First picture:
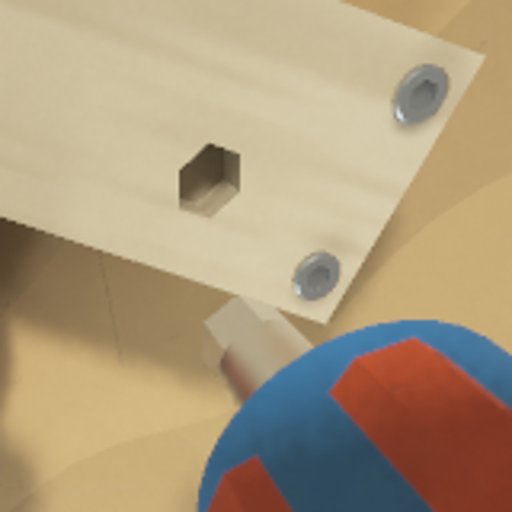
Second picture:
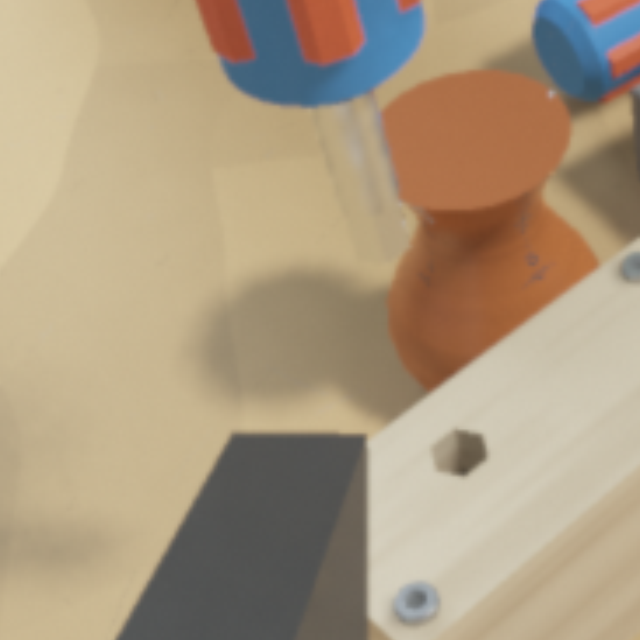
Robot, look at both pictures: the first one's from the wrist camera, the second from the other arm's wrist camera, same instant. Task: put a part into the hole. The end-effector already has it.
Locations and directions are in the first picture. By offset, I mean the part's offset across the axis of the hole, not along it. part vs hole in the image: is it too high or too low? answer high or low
low
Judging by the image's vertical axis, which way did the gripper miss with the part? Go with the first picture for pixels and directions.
Down
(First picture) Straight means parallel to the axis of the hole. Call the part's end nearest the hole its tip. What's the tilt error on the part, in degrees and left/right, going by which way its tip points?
2° left
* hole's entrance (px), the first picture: [209, 181]
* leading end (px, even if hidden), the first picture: [236, 331]
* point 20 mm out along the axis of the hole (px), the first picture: [242, 213]
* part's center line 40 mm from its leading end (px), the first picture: [364, 493]
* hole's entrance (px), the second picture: [459, 452]
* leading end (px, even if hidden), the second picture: [382, 245]
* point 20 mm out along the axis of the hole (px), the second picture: [440, 364]
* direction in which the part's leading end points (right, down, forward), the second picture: [0.09, 0.74, 0.66]
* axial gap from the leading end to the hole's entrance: 38 mm
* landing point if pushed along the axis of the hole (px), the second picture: [424, 420]
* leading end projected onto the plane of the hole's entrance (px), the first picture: [177, 248]
